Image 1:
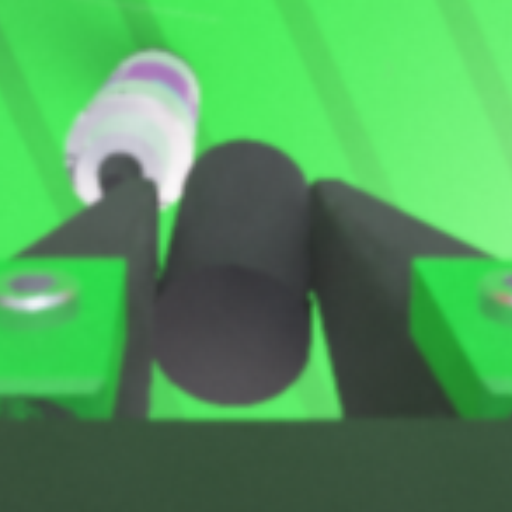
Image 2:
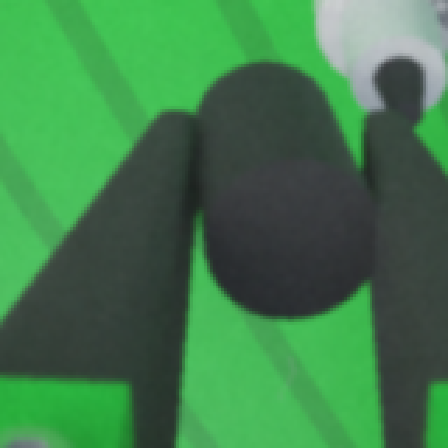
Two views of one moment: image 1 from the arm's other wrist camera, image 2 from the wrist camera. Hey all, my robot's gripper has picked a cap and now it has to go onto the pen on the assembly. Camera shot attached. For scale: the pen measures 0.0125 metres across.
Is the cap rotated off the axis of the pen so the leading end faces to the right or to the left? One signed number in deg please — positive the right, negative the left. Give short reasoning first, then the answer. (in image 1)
Leading end at (245, 197)
20 mm back along its center line: (235, 284)
If it were straight, that would be at (251, 241)
The difference has a component of 15.1 px to the left
At about 9.93 px/mm, that's 15.1 / 9.93 = 1.5 mm
Its tail end leans asin(1.5 / 20) = 4° that way, so its leading end points to the right
Answer: +4
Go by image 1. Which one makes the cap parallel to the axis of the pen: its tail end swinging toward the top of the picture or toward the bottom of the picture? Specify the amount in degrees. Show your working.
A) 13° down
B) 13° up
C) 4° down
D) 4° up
Leading end at (245, 197)
20 mm back along its center line: (235, 284)
If it were straight, that would be at (251, 241)
The difference has a component of 44.7 px toward the bottom of the picture
At about 9.72 px/mm, that's 44.7 / 9.72 = 4.6 mm
Its tail end leans asin(4.6 / 20) = 13° that way, so its leading end points toward the top of the picture
Answer: B
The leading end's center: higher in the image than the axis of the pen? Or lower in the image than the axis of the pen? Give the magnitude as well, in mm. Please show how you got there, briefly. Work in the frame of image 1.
Leading end at (245, 197), pen at (114, 189)
Gap along the axis ≈ 2.5 mm
Pushed straight on, it lands at (245, 192)
Its miss has a component of 3.2 px toward the bottom of the picture
Scale that way ≈ 8.18 px/mm
Offset = 3.2 / 8.18 = 0.4 mm
Answer: 0.4 mm lower
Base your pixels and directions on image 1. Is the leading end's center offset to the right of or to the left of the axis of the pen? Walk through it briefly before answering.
Leading end at (245, 197), pen at (114, 189)
Gap along the axis ≈ 2.5 mm
Pushed straight on, it lands at (245, 192)
Its miss has a component of 130.7 px to the right
Scale that way ≈ 8.3 px/mm
Offset = 130.7 / 8.3 = 15.7 mm
Answer: Right
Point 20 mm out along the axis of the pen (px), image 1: (97, 230)
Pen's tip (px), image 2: (407, 116)
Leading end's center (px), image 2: (263, 128)
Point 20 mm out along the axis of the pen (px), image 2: (429, 225)
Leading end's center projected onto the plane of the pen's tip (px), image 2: (263, 116)
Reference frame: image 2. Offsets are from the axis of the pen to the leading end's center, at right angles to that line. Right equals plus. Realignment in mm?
15.6 mm
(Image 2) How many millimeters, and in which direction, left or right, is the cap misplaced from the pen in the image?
15.6 mm, left
